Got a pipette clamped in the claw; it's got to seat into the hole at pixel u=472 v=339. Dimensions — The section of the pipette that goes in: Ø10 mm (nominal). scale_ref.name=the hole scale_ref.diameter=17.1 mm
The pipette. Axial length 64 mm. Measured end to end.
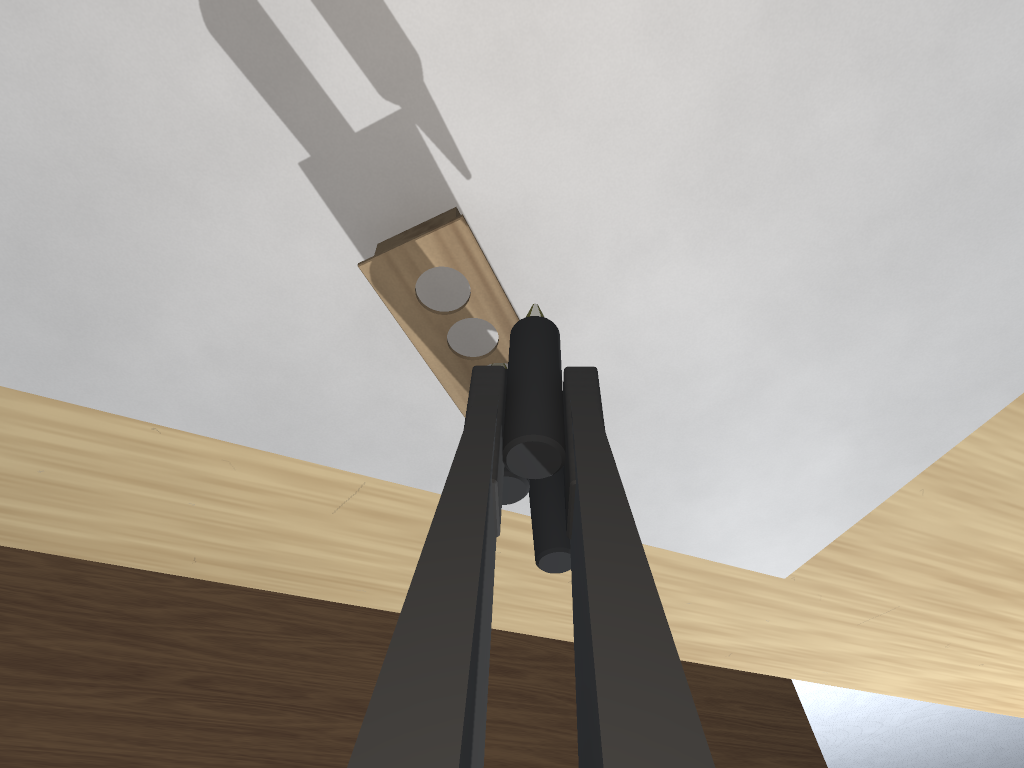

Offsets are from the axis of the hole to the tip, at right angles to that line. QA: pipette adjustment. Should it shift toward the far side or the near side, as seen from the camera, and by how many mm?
Far side, 14.1 mm
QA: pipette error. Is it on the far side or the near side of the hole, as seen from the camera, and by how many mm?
Near side, 14.1 mm
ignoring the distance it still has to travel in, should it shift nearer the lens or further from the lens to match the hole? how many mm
further from the lens, 14.1 mm
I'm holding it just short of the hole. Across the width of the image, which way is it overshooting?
To the right.
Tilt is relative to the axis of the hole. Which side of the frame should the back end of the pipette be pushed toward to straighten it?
Right
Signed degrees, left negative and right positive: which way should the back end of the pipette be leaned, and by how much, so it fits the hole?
+5°
